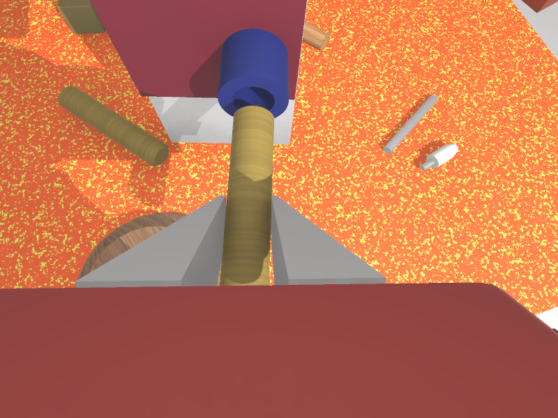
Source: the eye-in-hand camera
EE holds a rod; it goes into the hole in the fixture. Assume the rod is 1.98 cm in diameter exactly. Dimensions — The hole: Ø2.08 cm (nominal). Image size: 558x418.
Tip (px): (254, 115)
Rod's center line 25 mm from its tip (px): (251, 160)
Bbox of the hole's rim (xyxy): [232, 86, 274, 114]
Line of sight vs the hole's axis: 52.1°
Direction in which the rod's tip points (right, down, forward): [0.02, -0.94, 0.35]
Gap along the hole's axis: 6.5 mm
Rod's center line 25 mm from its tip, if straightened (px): (252, 160)
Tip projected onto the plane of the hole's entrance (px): (254, 104)
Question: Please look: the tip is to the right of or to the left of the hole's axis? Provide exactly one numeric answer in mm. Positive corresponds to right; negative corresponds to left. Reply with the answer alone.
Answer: 0.5
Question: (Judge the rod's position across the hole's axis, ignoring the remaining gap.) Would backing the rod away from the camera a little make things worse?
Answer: Yes
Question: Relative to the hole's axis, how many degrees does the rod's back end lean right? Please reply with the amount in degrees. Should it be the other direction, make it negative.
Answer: -1.2
